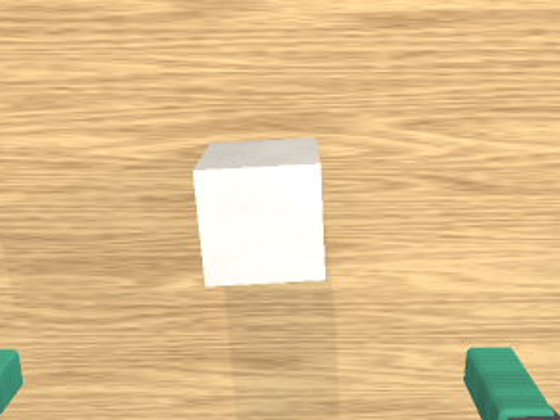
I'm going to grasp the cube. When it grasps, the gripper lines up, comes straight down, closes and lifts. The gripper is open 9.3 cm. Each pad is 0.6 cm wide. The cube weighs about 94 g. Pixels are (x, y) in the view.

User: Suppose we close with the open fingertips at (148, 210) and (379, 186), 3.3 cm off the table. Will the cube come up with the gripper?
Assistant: Yes
